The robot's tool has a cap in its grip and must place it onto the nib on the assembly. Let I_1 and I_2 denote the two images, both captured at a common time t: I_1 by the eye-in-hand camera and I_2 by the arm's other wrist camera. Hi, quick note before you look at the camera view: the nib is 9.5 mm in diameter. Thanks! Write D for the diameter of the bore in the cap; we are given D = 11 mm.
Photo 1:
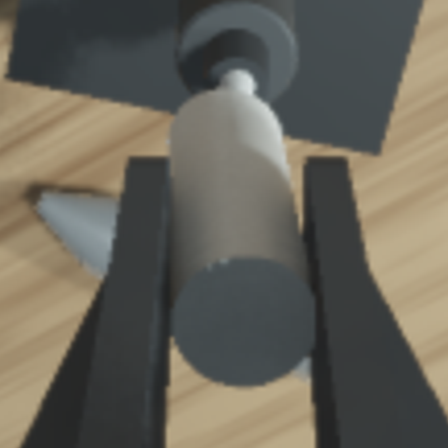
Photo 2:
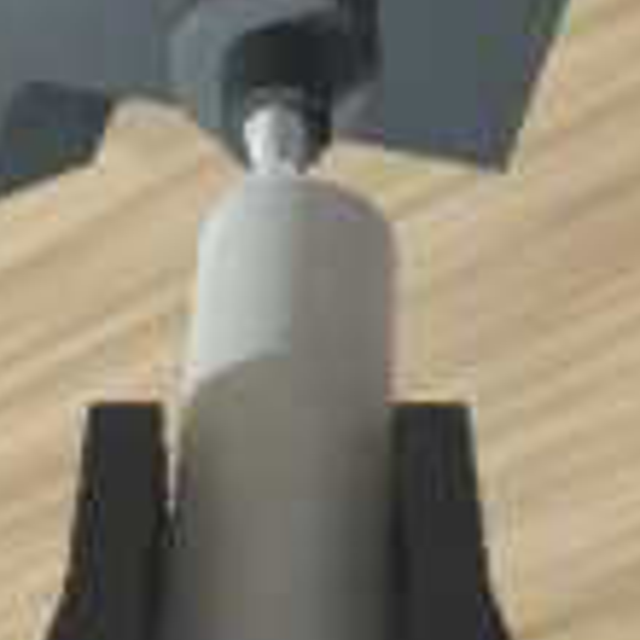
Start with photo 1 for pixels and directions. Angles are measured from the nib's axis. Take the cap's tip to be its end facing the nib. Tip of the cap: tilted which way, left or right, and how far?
3° to the left
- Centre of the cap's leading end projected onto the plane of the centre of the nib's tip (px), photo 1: (224, 105)
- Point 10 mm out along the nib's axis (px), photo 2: (276, 253)
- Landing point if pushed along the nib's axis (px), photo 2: (298, 174)
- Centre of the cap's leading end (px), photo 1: (224, 141)
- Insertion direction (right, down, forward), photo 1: [0.03, -0.30, 0.95]
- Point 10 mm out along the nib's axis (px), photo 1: (237, 142)
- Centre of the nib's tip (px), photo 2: (276, 174)
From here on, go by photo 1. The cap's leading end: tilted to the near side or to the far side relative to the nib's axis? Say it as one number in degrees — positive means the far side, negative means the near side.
+5
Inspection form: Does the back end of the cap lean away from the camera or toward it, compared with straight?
The back end leans 5° toward the camera.
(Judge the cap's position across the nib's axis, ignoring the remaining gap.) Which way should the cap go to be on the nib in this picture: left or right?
right
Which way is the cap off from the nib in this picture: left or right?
left
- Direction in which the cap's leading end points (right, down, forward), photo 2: [0.05, -0.71, 0.70]
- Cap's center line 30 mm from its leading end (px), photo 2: (278, 568)
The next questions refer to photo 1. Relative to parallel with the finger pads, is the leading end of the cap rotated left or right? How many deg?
Left, 3 degrees
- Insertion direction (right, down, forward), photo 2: [0.00, -0.66, 0.75]
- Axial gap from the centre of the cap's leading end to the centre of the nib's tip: 9.6 mm
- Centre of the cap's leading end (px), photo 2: (299, 250)
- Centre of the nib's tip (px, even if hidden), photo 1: (236, 105)
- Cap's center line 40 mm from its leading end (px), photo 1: (243, 307)
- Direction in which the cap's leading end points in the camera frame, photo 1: [-0.02, -0.22, 0.97]
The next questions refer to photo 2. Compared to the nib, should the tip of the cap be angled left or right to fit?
Left.
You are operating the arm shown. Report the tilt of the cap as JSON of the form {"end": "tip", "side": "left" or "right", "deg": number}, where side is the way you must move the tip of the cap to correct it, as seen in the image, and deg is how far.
{"end": "tip", "side": "left", "deg": 3}
